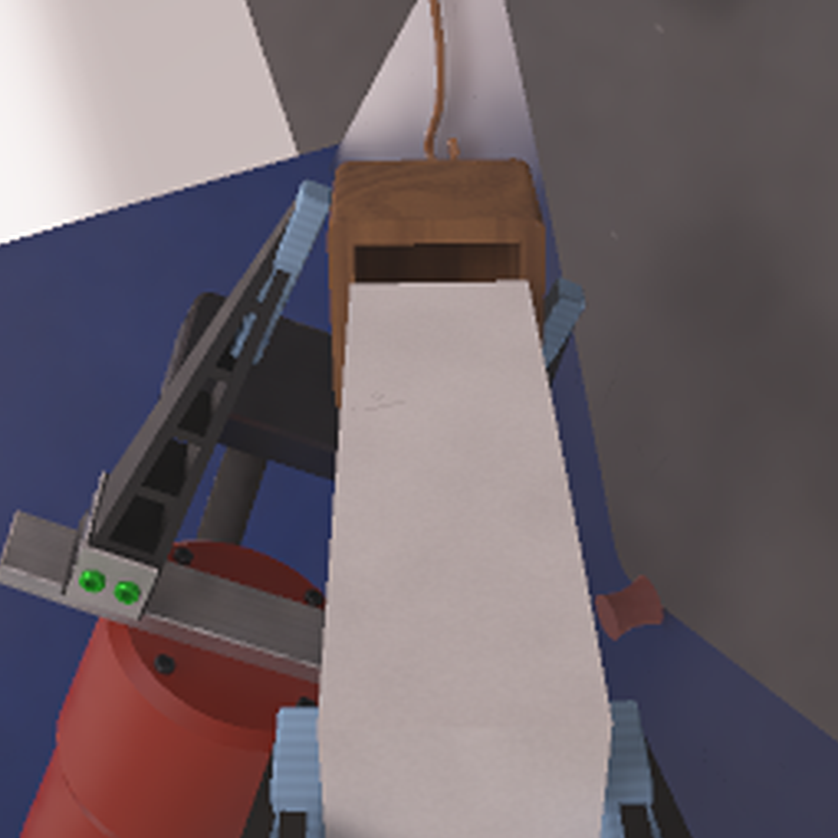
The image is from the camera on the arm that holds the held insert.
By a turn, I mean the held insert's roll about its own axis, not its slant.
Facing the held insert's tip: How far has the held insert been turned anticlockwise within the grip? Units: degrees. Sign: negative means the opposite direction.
0
